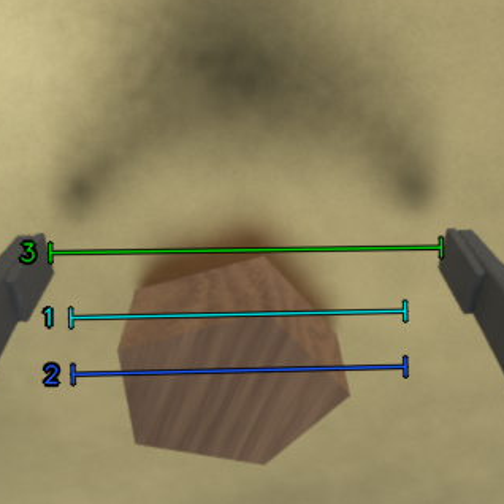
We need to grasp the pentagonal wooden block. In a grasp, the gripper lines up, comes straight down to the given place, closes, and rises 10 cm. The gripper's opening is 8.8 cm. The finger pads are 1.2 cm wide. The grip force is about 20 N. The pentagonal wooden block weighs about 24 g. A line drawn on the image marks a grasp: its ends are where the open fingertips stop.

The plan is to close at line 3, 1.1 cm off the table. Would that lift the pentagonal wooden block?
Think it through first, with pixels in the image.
Open fingertips: (50, 252) and (441, 247)
Way in: clear.
Between the pads: nothing. They close 0.5 cm to the side of it.
Answer: No.
